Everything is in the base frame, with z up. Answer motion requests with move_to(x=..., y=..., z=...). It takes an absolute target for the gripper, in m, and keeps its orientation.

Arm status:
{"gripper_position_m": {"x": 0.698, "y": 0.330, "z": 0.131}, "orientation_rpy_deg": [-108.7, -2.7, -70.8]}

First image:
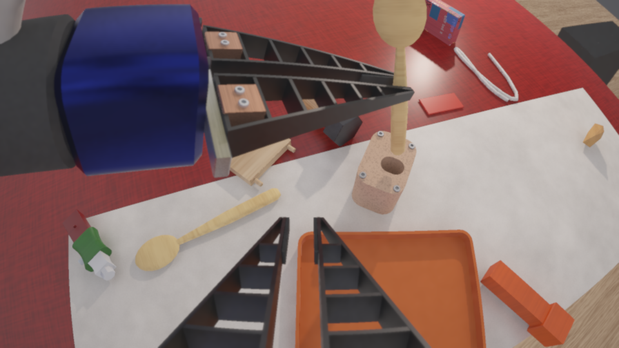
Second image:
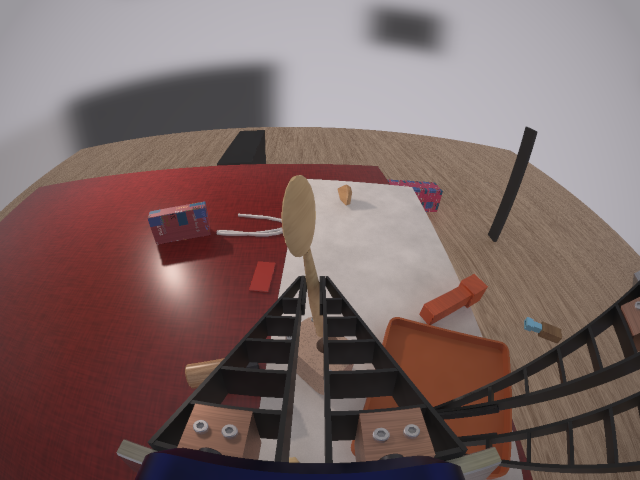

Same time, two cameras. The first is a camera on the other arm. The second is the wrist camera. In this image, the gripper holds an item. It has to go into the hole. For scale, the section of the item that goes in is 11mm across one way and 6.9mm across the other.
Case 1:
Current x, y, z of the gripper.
{"x": 0.698, "y": 0.330, "z": 0.131}
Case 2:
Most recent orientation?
[-108.7, -2.7, -70.8]
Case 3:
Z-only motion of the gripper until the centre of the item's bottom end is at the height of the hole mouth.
move_to(x=0.698, y=0.330, z=0.122)
